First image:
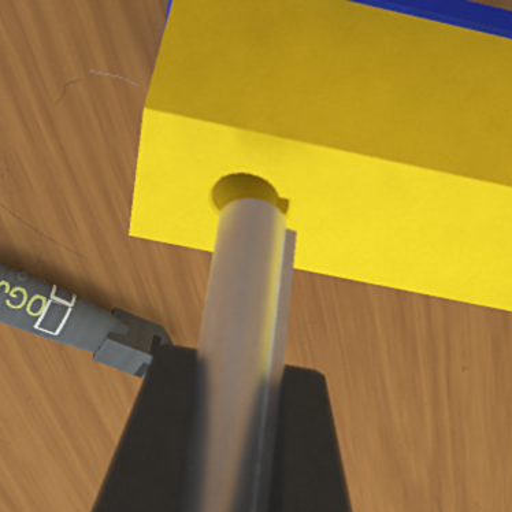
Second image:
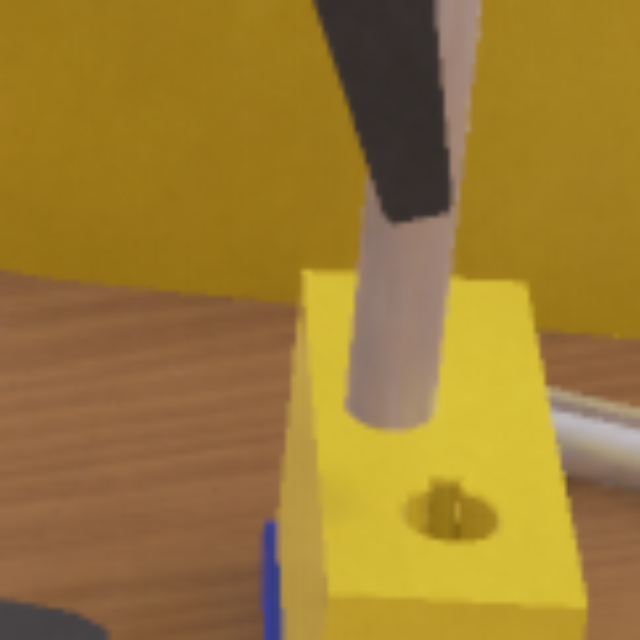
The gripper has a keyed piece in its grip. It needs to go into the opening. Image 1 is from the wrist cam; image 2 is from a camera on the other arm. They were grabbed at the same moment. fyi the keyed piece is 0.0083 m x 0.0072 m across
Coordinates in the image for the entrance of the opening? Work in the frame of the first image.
[244, 200]
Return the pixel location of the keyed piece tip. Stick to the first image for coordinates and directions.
[252, 221]
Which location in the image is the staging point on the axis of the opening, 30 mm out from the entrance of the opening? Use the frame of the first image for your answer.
[209, 411]
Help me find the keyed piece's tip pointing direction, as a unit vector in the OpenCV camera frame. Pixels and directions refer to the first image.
[0.04, -0.76, 0.64]
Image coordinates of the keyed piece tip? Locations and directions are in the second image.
[389, 410]
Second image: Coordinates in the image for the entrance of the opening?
[450, 513]
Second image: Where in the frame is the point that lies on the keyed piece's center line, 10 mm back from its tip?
[400, 300]
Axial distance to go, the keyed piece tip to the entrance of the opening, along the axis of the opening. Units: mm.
8.7 mm
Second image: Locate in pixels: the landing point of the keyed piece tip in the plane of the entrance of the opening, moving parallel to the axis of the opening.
[378, 502]
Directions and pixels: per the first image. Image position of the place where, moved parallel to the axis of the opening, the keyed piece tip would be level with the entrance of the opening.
[261, 165]
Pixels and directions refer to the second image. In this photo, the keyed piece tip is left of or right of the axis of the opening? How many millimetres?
5.8 mm left
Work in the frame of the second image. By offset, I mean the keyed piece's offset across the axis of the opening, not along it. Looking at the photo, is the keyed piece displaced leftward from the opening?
Yes
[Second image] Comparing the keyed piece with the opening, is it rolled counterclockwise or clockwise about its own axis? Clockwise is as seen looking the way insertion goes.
Clockwise
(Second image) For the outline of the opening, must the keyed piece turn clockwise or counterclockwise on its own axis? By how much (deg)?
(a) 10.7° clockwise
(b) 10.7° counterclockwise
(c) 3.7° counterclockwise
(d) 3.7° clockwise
b
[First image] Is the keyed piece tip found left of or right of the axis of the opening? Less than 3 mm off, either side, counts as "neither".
neither
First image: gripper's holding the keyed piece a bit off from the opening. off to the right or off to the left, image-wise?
to the right
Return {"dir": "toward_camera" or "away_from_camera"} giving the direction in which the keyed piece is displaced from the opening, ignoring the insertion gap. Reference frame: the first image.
{"dir": "toward_camera"}
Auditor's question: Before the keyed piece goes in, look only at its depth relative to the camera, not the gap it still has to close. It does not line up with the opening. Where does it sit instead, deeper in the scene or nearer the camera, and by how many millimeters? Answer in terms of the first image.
Nearer the camera, 5.7 mm
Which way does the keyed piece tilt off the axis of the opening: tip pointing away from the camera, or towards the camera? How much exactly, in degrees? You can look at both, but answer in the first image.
0.4° away
